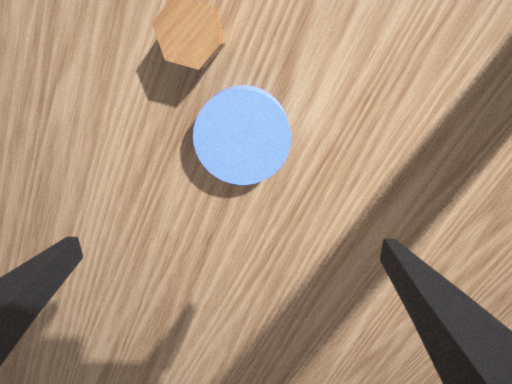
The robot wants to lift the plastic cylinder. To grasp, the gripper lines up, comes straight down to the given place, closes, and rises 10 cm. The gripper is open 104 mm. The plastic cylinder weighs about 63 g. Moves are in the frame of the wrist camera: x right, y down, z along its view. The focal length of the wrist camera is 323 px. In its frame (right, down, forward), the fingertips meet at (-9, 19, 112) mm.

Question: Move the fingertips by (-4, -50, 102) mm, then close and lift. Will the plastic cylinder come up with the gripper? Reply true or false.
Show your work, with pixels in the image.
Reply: Open fingertips: (157, 145) and (314, 146)
Their height above the table: 27 mm
Way in: clear.
Between the pads: nothing. They close 7 mm short of it.
Answer: false
